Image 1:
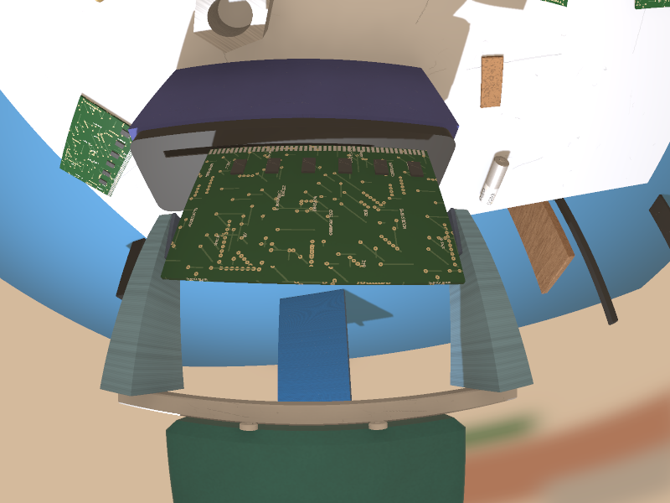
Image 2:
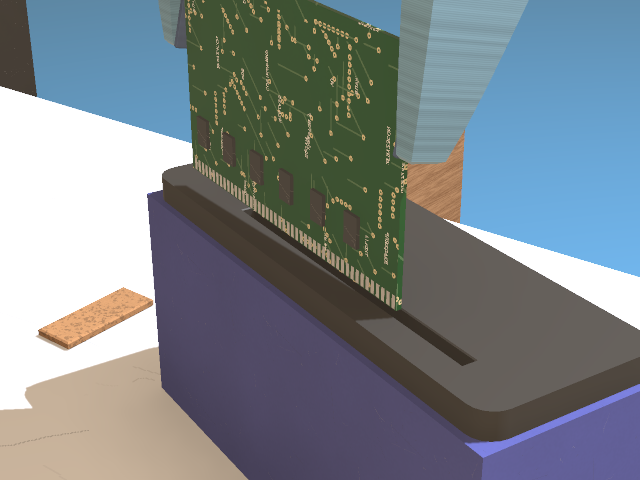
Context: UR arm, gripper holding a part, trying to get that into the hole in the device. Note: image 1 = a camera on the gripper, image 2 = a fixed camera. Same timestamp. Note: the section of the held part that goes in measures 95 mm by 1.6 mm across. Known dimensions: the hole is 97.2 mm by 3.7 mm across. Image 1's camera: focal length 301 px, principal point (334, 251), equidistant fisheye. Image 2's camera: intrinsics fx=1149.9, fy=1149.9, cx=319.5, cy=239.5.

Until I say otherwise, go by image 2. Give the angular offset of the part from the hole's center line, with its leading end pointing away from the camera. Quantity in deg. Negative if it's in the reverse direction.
3
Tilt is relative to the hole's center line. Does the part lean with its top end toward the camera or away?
toward
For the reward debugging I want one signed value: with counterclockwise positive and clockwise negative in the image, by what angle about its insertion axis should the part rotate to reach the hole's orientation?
-2°
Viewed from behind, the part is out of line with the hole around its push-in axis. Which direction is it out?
Counterclockwise
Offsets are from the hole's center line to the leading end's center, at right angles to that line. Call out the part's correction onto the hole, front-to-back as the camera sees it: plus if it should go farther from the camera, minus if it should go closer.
-18.2 mm
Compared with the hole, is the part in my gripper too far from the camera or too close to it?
It's too far from the camera.
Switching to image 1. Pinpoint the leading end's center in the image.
(316, 146)
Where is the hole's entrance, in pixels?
(263, 147)
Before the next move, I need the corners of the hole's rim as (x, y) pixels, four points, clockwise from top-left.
(164, 151), (372, 145), (371, 151), (166, 157)
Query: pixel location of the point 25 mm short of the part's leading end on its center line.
(313, 186)
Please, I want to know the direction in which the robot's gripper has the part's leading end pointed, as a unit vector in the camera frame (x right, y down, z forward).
[0.00, -0.83, 0.56]
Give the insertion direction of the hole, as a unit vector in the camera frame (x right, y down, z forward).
[-0.04, -0.84, 0.54]
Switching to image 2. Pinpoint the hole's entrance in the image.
(344, 275)
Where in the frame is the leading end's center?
(285, 230)
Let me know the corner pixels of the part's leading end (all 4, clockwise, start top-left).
(197, 171), (202, 169), (394, 305), (389, 307)
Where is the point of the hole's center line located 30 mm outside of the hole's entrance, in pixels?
(345, 163)
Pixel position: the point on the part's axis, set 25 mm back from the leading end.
(284, 142)
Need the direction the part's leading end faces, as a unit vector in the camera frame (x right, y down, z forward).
[0.00, 0.88, 0.48]
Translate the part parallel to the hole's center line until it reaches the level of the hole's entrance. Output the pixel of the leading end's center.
(285, 243)
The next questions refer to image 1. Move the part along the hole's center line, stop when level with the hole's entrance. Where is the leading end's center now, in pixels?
(316, 141)
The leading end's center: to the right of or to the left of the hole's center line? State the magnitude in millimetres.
22.8 mm right
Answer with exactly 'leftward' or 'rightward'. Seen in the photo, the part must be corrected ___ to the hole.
leftward
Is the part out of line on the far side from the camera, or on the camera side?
On the camera side, 5.8 mm.
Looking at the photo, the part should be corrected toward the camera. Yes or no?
No
